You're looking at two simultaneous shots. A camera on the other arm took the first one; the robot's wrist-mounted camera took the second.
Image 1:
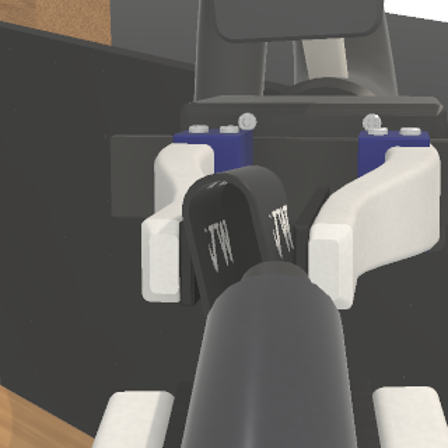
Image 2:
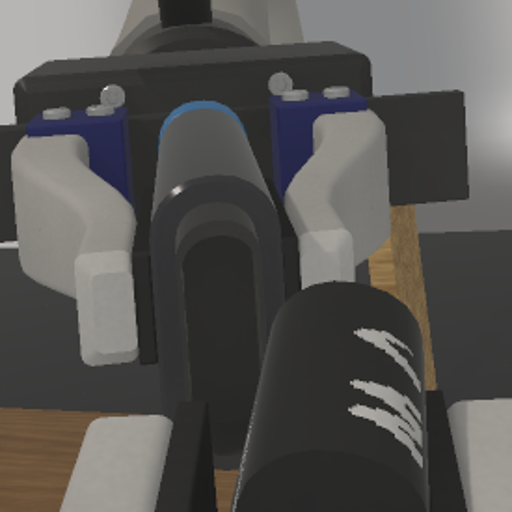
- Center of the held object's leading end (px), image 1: (232, 271)
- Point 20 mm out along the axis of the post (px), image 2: (235, 430)
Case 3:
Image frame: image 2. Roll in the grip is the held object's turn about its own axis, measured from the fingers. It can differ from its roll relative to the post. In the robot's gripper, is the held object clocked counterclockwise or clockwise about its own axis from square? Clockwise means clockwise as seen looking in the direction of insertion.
Clockwise
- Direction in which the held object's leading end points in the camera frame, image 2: [0.07, -0.35, 0.93]
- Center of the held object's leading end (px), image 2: (322, 433)
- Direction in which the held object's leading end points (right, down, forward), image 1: [-0.22, -0.01, -0.98]
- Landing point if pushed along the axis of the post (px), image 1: (219, 359)
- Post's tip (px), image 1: (277, 361)
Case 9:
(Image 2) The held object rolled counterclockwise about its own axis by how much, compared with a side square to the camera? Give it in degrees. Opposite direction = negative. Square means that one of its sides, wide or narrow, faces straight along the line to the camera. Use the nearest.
-7
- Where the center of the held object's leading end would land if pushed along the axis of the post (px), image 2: (292, 335)
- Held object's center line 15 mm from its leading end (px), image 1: (258, 254)
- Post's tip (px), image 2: (224, 346)
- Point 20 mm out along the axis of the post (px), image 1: (279, 283)
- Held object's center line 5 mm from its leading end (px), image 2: (318, 477)
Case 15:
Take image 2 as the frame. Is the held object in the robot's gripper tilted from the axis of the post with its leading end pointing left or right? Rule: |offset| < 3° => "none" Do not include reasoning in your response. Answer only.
Right
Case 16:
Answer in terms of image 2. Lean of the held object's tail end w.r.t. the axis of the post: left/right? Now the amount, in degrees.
Left, 15°
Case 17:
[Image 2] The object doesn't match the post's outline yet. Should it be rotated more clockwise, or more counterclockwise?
It should be rotated more counterclockwise.
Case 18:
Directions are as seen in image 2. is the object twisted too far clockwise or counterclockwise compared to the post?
clockwise
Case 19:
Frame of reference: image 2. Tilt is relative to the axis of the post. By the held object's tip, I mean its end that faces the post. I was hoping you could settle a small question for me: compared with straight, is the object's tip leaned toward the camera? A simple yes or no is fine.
Yes
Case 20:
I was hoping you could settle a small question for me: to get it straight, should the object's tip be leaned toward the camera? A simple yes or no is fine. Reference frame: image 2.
No
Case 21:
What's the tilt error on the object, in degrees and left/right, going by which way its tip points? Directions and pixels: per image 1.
14° left
